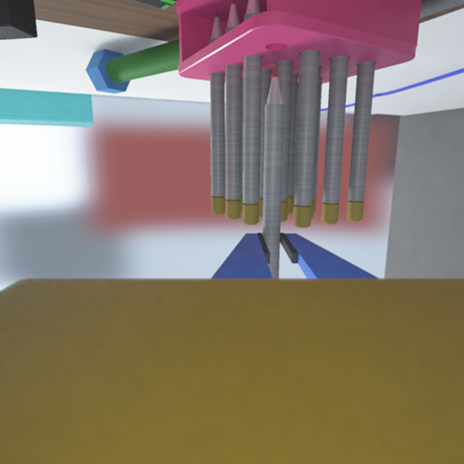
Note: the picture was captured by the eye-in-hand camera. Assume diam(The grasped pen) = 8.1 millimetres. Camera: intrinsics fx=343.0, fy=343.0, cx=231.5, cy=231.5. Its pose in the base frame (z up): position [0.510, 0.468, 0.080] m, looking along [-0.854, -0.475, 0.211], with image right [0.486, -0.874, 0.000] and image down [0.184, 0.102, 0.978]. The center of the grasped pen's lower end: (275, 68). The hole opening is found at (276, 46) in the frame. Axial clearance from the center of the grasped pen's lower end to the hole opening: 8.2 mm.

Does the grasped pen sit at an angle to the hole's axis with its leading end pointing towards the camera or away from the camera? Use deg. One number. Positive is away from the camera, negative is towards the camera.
0
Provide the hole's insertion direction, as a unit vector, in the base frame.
[0.00, 0.00, -1.00]
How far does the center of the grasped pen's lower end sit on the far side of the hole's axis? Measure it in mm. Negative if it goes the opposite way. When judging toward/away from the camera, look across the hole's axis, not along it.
0
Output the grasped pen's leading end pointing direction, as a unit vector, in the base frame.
[0.00, 0.00, -1.00]
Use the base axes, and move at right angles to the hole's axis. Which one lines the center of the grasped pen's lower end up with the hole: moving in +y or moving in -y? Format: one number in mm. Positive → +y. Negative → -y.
0
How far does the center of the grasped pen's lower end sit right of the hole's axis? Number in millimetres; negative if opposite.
0
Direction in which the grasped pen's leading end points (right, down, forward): [0.00, -0.98, -0.21]
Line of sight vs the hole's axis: 74°
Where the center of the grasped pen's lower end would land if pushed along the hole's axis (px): (276, 46)
